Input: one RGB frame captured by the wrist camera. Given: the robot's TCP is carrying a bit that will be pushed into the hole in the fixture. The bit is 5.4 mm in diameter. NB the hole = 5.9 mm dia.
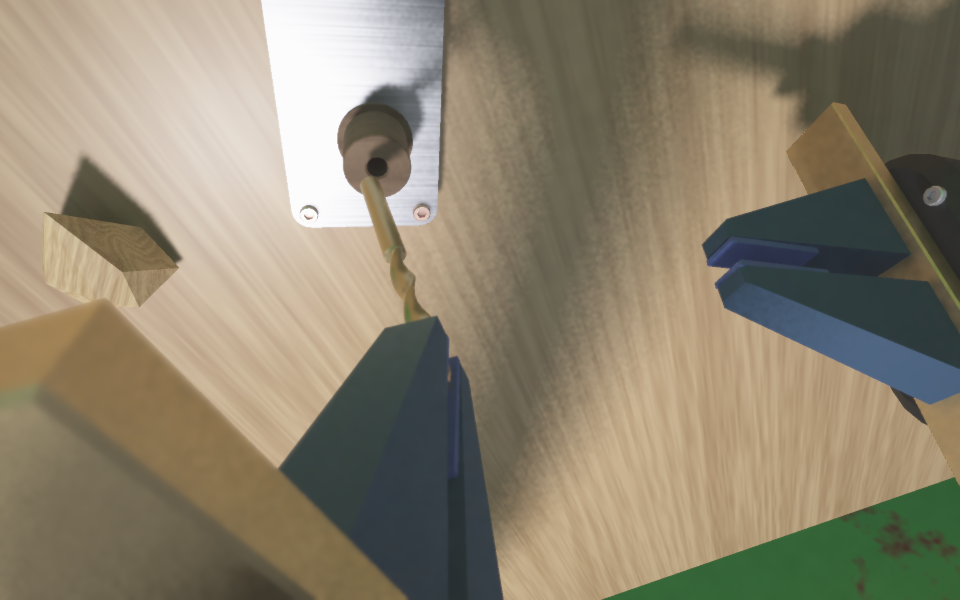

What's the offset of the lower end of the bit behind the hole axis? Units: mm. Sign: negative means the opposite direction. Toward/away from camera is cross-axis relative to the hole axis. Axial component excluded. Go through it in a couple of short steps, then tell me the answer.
Leading end at (369, 184), hole at (377, 167)
Gap along the axis ≈ 9.5 mm
Pushed straight in, it lands at (369, 169)
Its miss has a component of 1.3 px away from the viewer
Scale that way ≈ 3.29 px/mm
Offset = 1.3 / 3.29 = 0.4 mm
Answer: 0.4
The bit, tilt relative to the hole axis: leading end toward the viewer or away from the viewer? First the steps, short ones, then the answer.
Leading end at (369, 184)
50 mm back along its center line: (412, 304)
If it were straight, that would be at (375, 294)
The difference has a component of 14.9 px away from the viewer
At about 3.87 px/mm, that's 14.9 / 3.87 = 3.9 mm
Its back end leans asin(3.9 / 50) = 4° that way, so its leading end points toward the viewer
Answer: Toward
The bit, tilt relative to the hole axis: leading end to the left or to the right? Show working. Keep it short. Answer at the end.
Leading end at (369, 184)
50 mm back along its center line: (412, 304)
If it were straight, that would be at (375, 294)
The difference has a component of 37.1 px to the right
At about 4.93 px/mm, that's 37.1 / 4.93 = 7.5 mm
Its back end leans asin(7.5 / 50) = 9° that way, so its leading end points to the left
Answer: Left
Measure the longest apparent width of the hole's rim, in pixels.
21 px
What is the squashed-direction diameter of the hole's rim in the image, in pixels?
19 px
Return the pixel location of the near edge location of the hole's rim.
(376, 158)
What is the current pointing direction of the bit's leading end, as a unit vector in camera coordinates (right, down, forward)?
[-0.32, -0.65, 0.69]
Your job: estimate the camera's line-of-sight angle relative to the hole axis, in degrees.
24°
